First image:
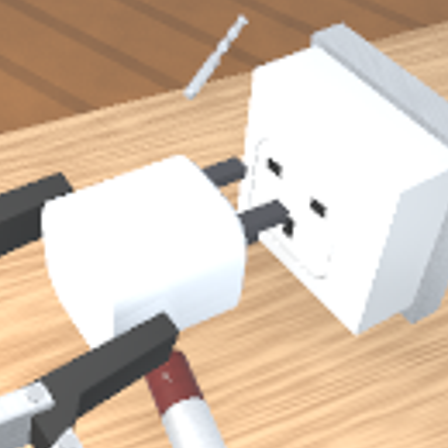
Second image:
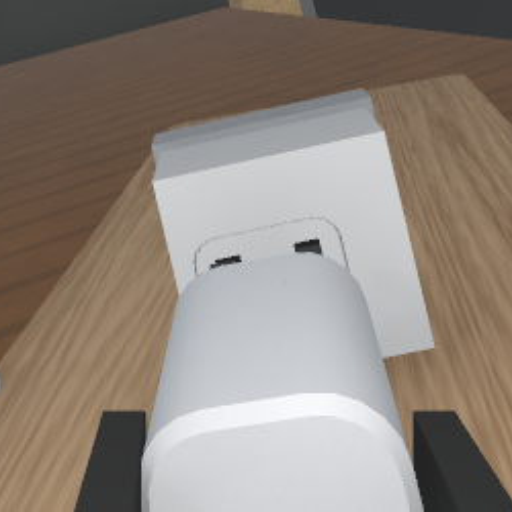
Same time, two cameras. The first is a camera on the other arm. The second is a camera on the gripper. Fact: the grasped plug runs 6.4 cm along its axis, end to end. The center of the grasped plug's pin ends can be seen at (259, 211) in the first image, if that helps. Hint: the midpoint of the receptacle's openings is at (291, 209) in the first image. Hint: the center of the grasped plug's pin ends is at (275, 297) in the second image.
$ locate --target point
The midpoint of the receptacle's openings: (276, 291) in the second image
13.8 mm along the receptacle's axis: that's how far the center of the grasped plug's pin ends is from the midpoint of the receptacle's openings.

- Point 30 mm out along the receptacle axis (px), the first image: (215, 244)
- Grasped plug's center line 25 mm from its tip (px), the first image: (189, 238)
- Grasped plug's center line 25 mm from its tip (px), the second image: (277, 366)
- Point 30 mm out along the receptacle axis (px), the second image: (287, 364)
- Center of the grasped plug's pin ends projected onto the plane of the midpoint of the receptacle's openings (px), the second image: (271, 269)
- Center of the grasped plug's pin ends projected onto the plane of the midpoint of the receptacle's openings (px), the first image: (294, 195)
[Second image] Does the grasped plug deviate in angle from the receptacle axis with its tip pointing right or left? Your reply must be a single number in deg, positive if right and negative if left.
3
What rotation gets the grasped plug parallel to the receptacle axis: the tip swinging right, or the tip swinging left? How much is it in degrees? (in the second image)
3° left
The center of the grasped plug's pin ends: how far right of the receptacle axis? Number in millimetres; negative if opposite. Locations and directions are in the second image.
-0.6
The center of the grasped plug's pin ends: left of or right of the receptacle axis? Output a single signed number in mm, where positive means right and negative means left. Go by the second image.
-0.6
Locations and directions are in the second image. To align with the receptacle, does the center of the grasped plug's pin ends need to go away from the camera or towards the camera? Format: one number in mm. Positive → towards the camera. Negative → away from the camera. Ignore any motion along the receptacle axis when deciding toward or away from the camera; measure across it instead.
-6.2
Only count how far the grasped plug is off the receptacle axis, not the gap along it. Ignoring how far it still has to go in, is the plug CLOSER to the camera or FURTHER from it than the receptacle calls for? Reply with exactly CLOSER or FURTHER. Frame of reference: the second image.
CLOSER
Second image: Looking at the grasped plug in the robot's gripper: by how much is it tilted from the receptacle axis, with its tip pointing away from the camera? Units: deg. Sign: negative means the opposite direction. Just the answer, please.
-1
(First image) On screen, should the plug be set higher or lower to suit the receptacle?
lower
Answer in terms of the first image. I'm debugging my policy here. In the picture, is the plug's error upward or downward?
Upward
